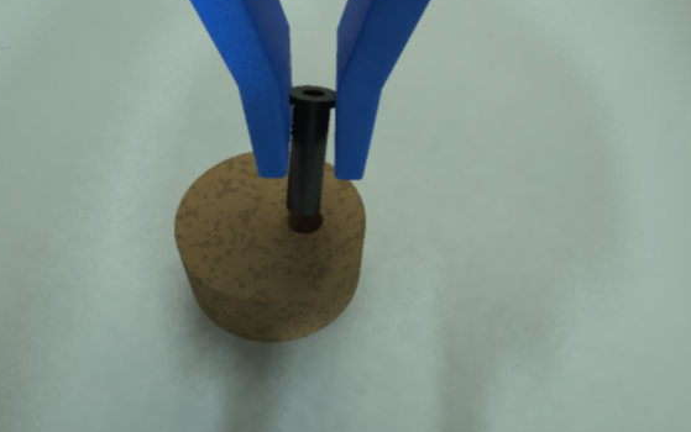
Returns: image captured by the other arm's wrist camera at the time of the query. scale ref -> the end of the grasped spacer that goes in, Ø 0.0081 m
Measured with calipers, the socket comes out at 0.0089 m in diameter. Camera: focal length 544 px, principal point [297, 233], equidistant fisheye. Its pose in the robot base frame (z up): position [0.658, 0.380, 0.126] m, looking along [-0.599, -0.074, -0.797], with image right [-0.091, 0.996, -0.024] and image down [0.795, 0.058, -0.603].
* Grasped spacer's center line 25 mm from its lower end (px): [312, 106]

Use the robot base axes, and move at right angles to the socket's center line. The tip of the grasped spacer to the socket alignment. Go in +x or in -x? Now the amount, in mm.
-x, 1 mm
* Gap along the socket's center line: 6 mm

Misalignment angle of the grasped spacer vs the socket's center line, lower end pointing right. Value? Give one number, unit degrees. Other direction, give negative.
-6

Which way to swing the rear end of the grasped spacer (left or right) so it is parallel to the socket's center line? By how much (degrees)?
Left, 6 deg
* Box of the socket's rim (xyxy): [287, 205, 323, 234]

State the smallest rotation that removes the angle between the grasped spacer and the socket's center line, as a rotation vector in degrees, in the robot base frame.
[4, 21, 0]

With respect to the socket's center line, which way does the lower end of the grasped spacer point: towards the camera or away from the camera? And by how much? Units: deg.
Towards, 20 deg

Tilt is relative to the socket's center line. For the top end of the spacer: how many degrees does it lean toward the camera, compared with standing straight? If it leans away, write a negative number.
-20°
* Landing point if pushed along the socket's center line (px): [303, 222]

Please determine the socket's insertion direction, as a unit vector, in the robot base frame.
[0.00, 0.00, -1.00]

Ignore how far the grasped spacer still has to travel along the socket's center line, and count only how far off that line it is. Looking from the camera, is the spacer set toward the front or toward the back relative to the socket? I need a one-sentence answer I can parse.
It is set toward the front.
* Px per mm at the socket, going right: 4.1
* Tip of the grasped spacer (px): [303, 207]
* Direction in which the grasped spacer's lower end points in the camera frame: [-0.07, 0.84, 0.53]
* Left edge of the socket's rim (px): [286, 220]
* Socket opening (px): [305, 219]
